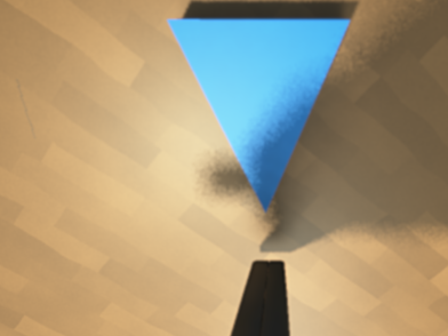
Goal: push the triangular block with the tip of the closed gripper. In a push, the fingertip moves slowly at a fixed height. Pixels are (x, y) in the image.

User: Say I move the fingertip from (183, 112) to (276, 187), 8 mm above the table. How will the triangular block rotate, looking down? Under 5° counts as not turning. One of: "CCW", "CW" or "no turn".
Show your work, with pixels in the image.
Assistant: In the image, it goes mostly right.
The center of mass is at (263, 90).
The push's line passes below the center of mass.
Pushing right, below the center of mass, turns it counterclockwise.
Answer: CCW
